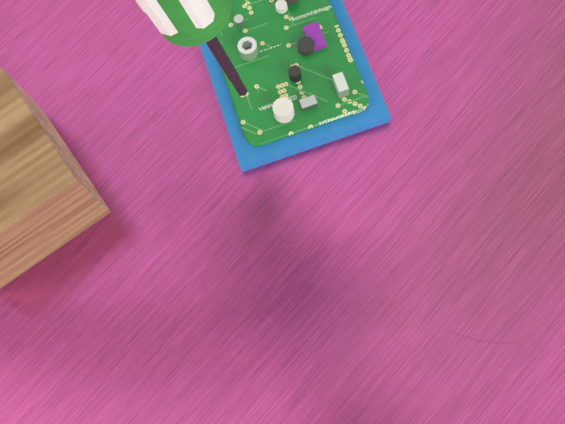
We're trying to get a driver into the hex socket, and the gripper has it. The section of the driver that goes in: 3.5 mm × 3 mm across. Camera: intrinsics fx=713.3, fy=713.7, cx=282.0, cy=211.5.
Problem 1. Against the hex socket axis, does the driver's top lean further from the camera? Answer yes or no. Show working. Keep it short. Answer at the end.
Tip at (242, 91)
30 mm back along its center line: (213, 43)
If it were straight, that would be at (227, 43)
The difference has a component of 3.7 px further from the camera
At about 3.07 px/mm, that's 3.7 / 3.07 = 1.2 mm
Its top leans asin(1.2 / 30) = 2° that way, so its tip points nearer to the camera
Final answer: Yes
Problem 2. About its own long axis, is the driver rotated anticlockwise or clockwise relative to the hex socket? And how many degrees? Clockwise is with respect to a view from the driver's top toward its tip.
Hard to tell from this view: probably between 27° clockwise and 1° anticlockwise. I'd look again from closer, or from another side.
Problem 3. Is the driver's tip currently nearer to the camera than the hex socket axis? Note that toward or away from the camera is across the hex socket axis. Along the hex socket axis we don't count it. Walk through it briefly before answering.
Tip at (242, 91), hex socket at (247, 45)
Gap along the axis ≈ 23.5 mm
Pushed straight in, it lands at (252, 122)
Its miss has a component of 75.4 px nearer to the camera
Scale that way ≈ 2.47 px/mm
Offset = 75.4 / 2.47 = 30.5 mm
Final answer: Yes
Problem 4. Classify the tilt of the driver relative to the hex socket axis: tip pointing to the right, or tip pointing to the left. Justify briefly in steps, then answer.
Tip at (242, 91)
30 mm back along its center line: (213, 43)
If it were straight, that would be at (227, 43)
The difference has a component of 13.4 px to the left
At about 3.52 px/mm, that's 13.4 / 3.52 = 3.8 mm
Its top leans asin(3.8 / 30) = 7° that way, so its tip points to the right
Final answer: Right
